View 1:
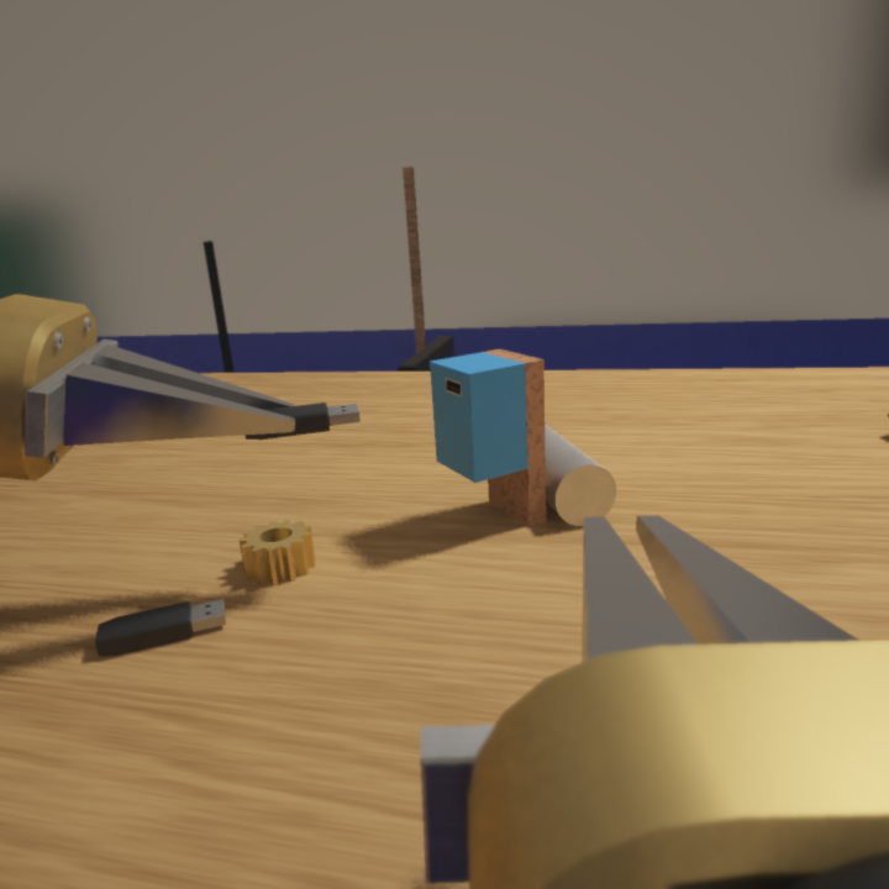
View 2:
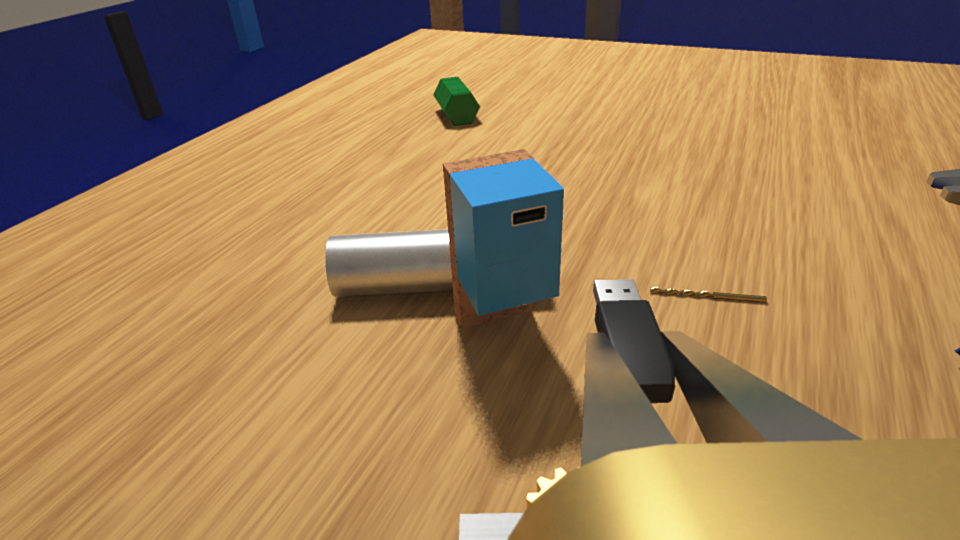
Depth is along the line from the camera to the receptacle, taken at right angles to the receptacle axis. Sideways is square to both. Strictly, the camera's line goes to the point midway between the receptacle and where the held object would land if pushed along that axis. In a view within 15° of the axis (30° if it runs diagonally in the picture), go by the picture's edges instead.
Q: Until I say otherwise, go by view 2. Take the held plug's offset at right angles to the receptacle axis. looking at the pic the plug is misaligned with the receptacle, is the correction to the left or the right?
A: to the left

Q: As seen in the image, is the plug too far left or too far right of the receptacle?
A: Too far right

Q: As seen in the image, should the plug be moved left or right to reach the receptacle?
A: Left

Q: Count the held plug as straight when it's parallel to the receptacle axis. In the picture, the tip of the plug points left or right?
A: right

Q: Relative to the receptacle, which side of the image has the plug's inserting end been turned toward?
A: Right

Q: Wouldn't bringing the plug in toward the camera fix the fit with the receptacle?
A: Yes

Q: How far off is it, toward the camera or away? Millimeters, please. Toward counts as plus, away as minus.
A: -5 mm
